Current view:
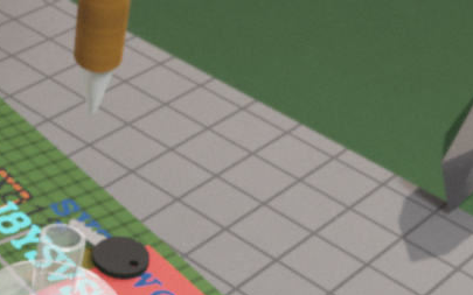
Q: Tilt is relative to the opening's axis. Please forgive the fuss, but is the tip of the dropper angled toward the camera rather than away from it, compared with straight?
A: No

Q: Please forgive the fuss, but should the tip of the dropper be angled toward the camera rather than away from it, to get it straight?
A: Yes

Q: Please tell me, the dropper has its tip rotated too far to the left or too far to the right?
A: Too far to the right.

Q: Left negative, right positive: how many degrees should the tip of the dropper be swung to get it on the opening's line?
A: -3°

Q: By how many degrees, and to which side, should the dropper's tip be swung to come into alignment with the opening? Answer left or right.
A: 3 degrees, left

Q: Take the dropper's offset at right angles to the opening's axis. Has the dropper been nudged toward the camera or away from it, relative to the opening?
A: Toward it

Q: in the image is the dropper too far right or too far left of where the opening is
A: too far right

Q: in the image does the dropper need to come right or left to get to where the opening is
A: left

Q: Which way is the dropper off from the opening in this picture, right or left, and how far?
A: Right, 2.2 mm
